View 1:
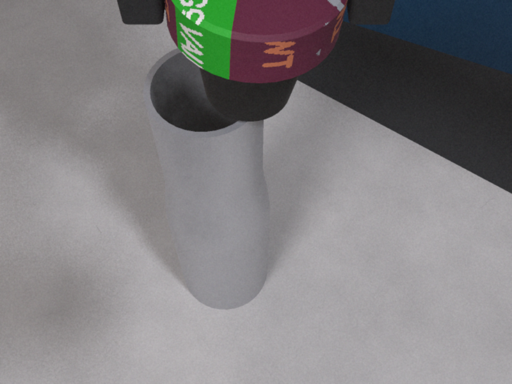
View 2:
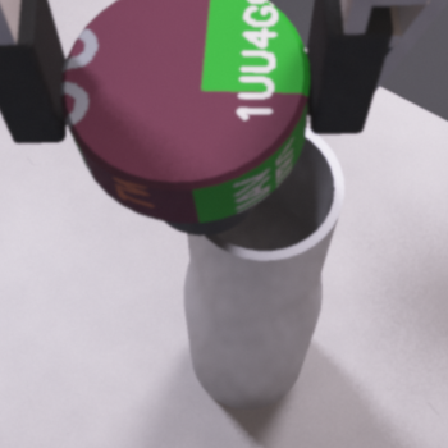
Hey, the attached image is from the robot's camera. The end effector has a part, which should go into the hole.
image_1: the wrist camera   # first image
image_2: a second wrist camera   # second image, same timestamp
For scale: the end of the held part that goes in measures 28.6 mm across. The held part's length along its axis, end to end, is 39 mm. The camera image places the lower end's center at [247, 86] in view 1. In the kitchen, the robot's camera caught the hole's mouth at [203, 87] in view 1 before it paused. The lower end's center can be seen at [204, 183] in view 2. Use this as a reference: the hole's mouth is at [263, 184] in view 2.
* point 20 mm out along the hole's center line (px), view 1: [197, 34]
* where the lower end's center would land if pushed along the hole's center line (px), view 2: [204, 185]
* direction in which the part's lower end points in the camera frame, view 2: [0.08, 0.42, 0.90]

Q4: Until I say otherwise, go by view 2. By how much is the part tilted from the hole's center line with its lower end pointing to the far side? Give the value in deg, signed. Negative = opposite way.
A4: 0

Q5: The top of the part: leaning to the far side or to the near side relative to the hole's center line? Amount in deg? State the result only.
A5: 0°
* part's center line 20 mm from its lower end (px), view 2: [194, 133]
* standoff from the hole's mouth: 0.9 mm
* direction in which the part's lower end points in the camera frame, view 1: [-0.06, 0.49, 0.87]
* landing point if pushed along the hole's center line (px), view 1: [248, 88]

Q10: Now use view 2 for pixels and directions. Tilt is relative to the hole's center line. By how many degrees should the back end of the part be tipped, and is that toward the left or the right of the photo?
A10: 4°, toward the right.

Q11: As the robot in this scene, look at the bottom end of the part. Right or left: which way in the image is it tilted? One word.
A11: right

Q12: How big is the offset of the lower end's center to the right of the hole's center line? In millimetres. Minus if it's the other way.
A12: -11.9
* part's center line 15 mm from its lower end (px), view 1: [251, 47]
